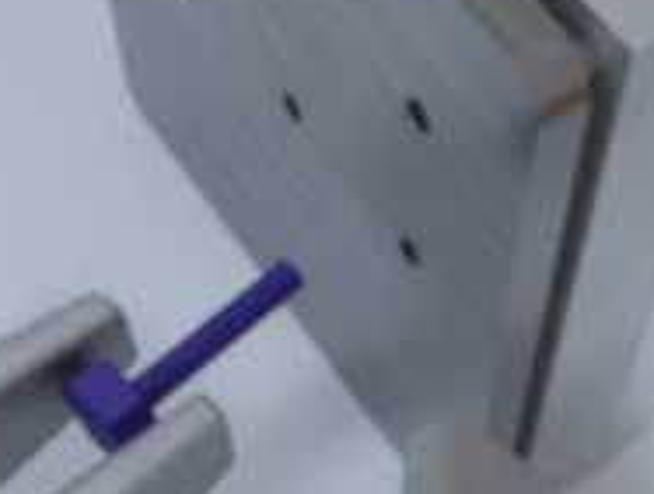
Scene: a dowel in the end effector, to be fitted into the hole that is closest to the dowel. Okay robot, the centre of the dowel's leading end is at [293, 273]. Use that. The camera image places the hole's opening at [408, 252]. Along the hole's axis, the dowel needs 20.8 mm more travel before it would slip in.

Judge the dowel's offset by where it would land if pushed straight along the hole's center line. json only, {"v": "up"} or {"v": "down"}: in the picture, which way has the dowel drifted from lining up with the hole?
{"v": "up"}

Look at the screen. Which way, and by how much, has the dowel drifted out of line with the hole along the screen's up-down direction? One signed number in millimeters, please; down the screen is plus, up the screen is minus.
-5.9 mm

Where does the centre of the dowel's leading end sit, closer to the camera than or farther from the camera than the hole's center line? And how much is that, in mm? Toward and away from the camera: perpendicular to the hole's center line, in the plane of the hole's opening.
Closer, 9.1 mm

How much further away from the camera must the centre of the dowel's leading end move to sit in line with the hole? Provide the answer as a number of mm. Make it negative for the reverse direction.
9.1

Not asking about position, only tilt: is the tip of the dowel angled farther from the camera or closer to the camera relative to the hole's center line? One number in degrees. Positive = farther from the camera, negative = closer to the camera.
3

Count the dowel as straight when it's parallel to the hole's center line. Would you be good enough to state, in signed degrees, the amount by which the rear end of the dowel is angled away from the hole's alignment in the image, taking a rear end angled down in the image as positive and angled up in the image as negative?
+9°

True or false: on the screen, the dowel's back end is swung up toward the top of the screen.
False

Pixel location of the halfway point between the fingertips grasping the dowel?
[169, 373]

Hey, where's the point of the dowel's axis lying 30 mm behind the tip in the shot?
[138, 398]

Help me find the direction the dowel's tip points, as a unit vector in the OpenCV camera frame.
[0.74, -0.64, 0.20]

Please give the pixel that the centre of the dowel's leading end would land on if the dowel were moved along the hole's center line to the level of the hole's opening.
[409, 207]
